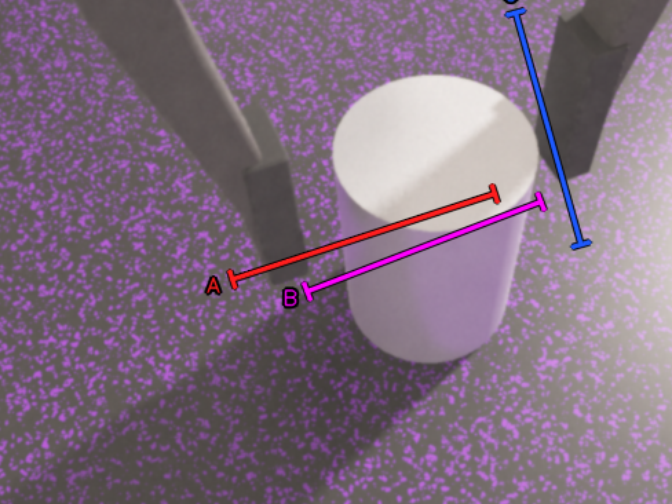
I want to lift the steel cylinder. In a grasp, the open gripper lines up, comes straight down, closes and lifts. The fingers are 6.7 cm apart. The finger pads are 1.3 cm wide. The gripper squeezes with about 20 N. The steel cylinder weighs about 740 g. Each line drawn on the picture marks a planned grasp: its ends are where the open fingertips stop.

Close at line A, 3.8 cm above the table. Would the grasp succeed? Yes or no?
No
